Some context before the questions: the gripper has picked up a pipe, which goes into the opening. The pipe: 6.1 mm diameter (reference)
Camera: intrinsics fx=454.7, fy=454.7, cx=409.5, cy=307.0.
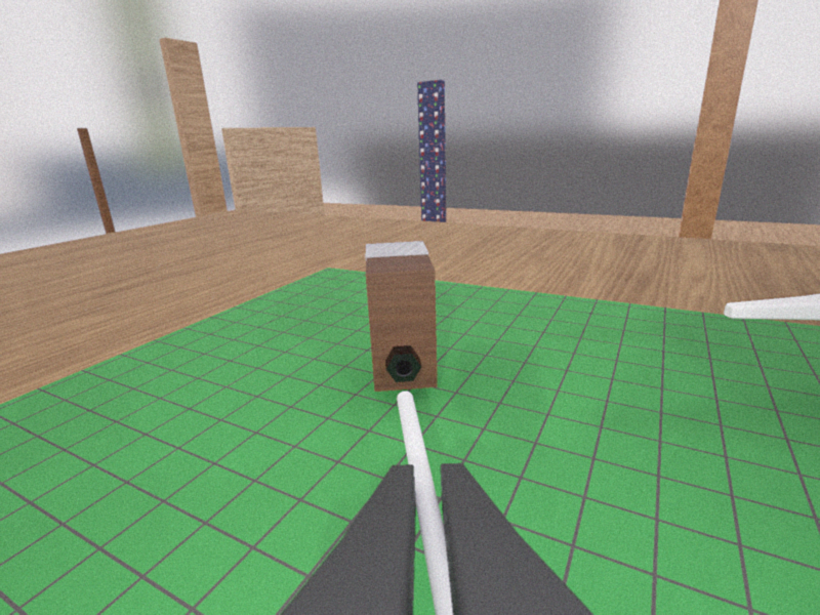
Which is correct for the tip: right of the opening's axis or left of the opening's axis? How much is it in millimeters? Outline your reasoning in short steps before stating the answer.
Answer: Tip at (404, 398), opening at (403, 368)
Gap along the axis ≈ 20.9 mm
Pushed straight in, it lands at (401, 372)
Its miss has a component of 2.6 px left
Scale that way ≈ 2.32 px/mm
Offset = 2.6 / 2.32 = 1.1 mm
Answer: left, 1.1 mm

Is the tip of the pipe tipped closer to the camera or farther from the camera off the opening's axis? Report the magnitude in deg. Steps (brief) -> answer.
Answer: If it were straight, the pipe would be seen about 32° from end-on
It's seen about 32° from end-on
Its back end leans 32 - 32 = 0°
Answer: 0°

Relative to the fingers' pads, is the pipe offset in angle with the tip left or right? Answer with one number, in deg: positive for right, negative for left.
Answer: -8

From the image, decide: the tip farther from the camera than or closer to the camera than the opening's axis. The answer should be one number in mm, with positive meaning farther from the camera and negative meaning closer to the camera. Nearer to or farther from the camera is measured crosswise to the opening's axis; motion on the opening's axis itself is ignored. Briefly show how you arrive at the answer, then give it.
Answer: Tip at (404, 398), opening at (403, 368)
Gap along the axis ≈ 20.9 mm
Pushed straight in, it lands at (401, 372)
Its miss has a component of 3.7 px farther from the camera
Scale that way ≈ 2.05 px/mm
Offset = 3.7 / 2.05 = 1.8 mm
Answer: 1.8
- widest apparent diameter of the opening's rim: 16 px
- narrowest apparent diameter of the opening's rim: 14 px
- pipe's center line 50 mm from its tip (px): (424, 490)
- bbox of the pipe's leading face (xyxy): [397, 391, 412, 405]
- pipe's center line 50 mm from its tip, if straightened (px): (416, 491)
